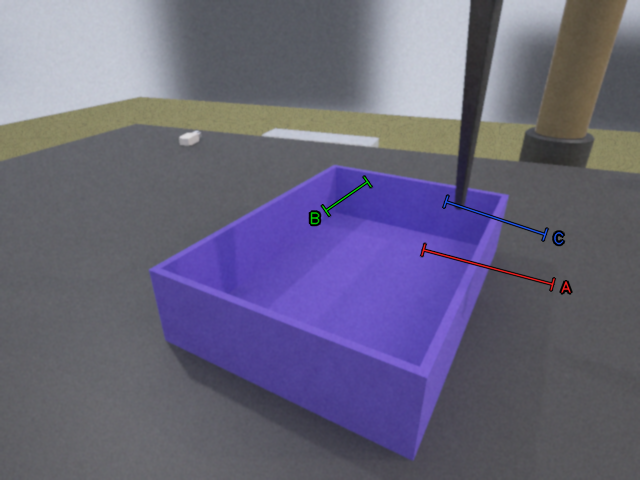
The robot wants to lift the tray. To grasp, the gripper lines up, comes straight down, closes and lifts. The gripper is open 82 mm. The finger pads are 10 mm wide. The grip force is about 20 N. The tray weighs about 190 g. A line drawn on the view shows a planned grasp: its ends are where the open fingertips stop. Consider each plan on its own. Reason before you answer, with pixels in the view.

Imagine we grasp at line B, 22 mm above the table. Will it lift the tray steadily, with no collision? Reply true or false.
Open fingertips: (325, 210) and (367, 181)
Way in: clear.
The fingers overlap it by 25 mm from their tips.
Width at the pads: 3 mm
Once gripped, the pads press on it head-on.
Weight: about 190 g
Center of mass: (358, 269), 116 mm horizontally from the middle of where it's gripped
The pads can hold that.
Answer: true

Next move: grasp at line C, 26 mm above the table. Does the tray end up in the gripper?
Open fingertips: (445, 201) and (545, 234)
Way in: clear.
The fingers overlap it by 21 mm from their tips.
They meet a corner or a slope.
That's too steep for friction to hold.
Answer: No
